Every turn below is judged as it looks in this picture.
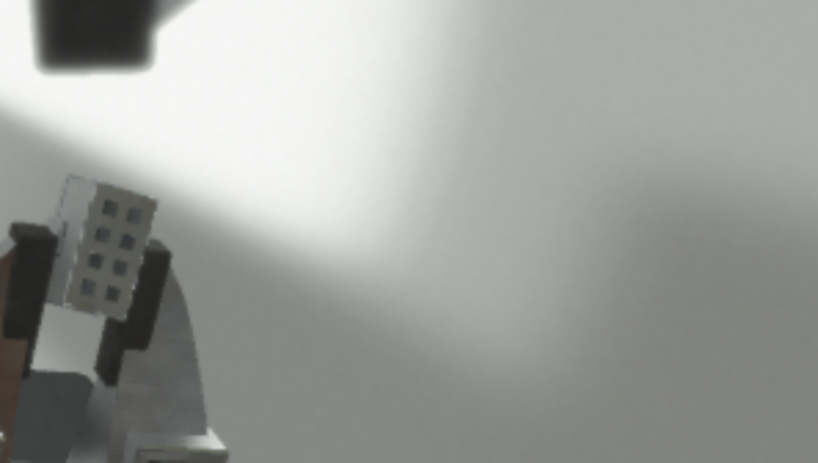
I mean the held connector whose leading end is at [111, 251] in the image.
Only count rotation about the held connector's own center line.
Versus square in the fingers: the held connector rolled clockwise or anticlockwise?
Clockwise

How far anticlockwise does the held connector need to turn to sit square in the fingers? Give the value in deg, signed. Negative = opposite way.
8.7
